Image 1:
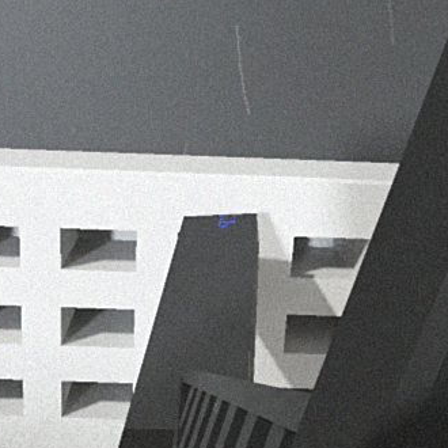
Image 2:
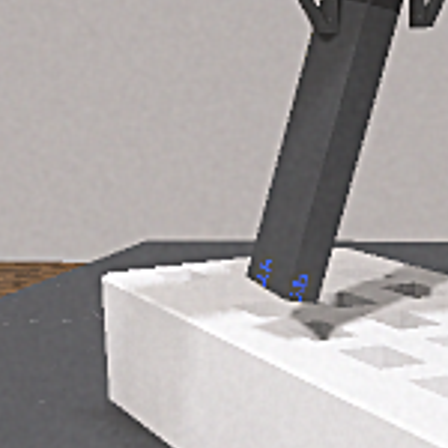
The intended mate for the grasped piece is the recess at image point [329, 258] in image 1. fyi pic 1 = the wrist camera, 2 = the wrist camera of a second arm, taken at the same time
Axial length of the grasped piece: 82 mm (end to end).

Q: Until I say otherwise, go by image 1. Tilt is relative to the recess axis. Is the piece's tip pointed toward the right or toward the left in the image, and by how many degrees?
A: Toward the right, 9°
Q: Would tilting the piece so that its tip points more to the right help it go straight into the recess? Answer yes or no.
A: no
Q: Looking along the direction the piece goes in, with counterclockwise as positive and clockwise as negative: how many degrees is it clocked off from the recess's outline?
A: 8°
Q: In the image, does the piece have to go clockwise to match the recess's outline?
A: Yes.
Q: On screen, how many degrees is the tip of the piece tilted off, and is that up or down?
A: 15°, up
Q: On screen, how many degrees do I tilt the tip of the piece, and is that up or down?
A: 15°, down
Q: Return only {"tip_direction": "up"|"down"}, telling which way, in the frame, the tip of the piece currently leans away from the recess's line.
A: {"tip_direction": "up"}
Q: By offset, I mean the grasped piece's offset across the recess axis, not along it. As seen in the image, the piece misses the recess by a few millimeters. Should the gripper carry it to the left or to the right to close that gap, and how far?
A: To the right, 25 mm
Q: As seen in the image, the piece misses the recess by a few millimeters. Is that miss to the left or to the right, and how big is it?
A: To the left, 25 mm
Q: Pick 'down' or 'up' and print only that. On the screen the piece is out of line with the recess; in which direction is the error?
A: up
